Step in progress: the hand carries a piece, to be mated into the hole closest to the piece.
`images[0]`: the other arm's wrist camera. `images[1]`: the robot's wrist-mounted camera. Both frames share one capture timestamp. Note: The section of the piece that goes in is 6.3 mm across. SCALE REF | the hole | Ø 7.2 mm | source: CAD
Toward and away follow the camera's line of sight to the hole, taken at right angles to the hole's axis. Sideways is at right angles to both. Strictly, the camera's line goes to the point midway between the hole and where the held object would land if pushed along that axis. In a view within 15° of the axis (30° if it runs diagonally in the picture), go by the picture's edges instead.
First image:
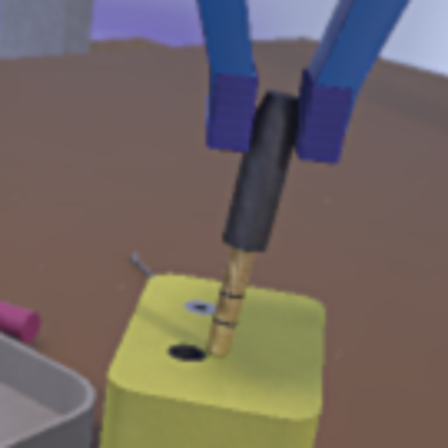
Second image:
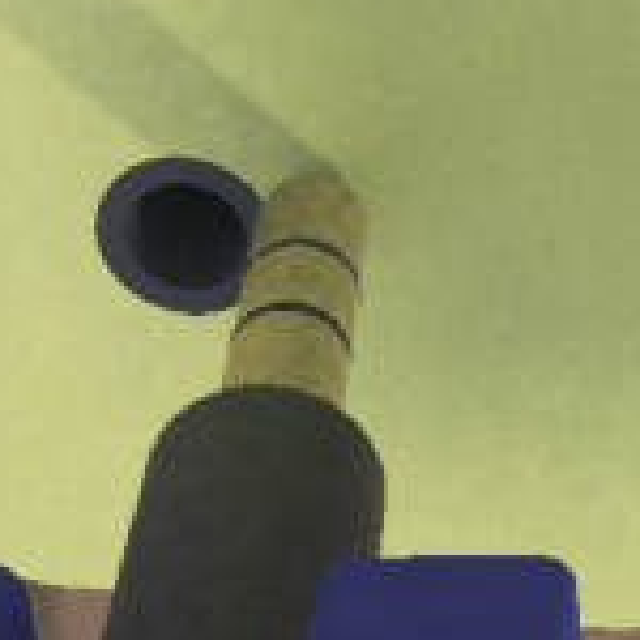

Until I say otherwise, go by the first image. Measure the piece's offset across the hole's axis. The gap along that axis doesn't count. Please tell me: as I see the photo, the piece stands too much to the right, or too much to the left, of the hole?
Too much to the right
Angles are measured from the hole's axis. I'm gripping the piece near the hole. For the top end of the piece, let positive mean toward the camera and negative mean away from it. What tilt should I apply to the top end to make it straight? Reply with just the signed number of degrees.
3.6
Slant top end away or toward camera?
toward
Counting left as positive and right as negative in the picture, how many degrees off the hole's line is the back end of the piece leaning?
-4.7°
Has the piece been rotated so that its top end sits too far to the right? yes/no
yes
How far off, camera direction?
2 mm too far from the camera.
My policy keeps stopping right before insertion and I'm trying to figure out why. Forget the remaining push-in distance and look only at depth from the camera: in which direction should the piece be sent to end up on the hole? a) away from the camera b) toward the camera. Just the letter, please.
b
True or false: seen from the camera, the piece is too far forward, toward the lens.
False
